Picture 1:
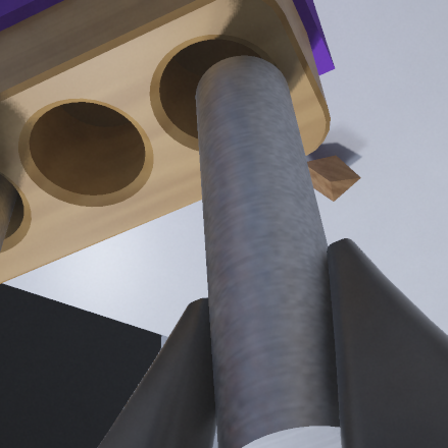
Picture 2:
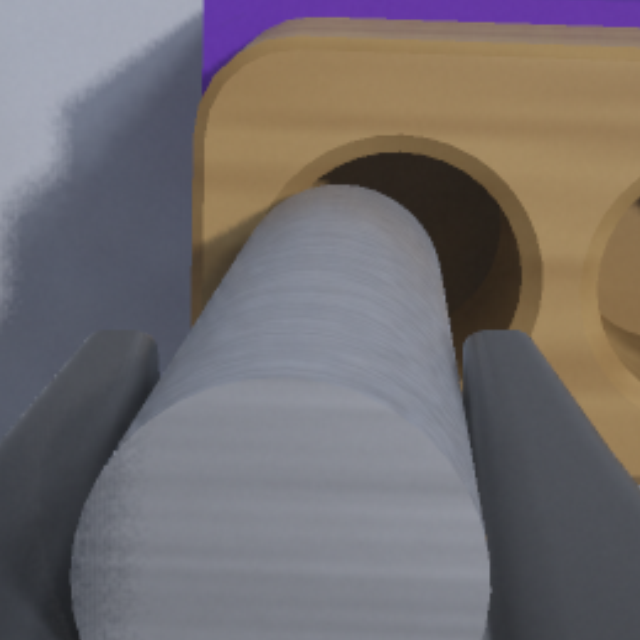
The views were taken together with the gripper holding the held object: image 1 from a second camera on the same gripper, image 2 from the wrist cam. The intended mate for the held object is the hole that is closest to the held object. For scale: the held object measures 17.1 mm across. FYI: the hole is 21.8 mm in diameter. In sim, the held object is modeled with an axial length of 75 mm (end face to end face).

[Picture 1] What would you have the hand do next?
Shift the held object 4 mm left and 2 mm away from the camera. Then guide it straight in.
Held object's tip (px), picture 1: (242, 98)
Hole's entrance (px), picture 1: (218, 97)
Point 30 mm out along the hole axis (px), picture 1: (224, 194)
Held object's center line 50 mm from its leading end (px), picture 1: (274, 300)
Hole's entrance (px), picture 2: (396, 280)
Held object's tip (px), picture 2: (339, 285)
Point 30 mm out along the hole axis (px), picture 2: (400, 368)
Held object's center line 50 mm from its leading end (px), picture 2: (310, 433)
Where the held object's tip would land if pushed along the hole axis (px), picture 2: (340, 277)
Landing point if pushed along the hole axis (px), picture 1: (241, 88)
